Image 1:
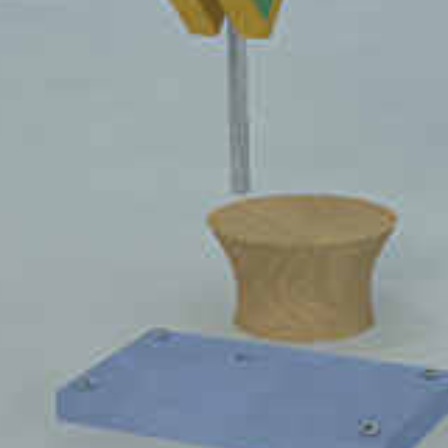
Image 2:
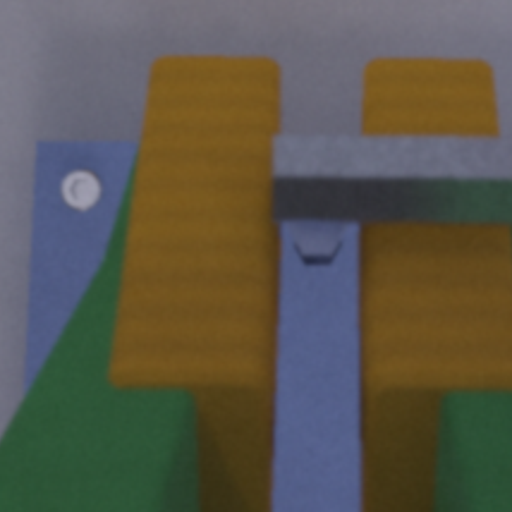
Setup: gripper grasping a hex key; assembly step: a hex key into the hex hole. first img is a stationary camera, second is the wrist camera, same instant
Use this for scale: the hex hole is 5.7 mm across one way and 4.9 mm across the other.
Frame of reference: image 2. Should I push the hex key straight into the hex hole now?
Yes. It's lined up and straight, so guide it straight in.
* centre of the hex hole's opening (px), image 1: [245, 357]
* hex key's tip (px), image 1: [240, 192]
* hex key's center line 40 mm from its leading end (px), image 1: [236, 36]
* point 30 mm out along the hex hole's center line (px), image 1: [241, 244]
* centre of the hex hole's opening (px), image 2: [317, 243]
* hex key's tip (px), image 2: [317, 228]
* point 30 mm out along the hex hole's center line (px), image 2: [317, 233]
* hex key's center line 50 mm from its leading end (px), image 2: [320, 196]
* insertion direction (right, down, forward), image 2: [-0.02, 0.25, 0.97]
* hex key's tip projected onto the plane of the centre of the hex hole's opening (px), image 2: [317, 244]
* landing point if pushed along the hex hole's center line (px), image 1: [244, 357]
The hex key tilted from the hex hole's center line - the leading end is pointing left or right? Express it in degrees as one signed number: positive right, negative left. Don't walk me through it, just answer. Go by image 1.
-0.3
